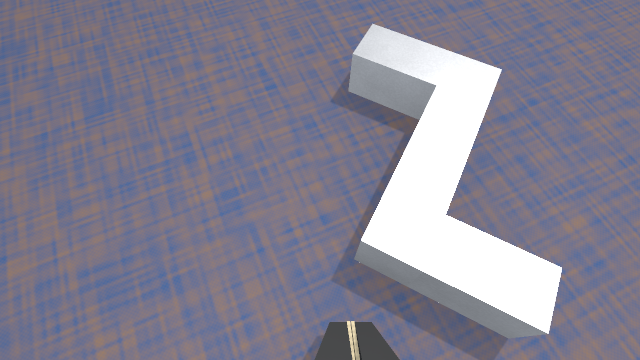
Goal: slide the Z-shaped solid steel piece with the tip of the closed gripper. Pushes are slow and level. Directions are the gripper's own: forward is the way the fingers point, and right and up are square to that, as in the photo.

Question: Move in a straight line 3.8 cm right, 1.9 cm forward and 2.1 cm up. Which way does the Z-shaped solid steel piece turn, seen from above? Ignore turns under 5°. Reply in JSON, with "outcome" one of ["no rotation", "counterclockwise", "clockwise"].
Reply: {"outcome": "counterclockwise"}
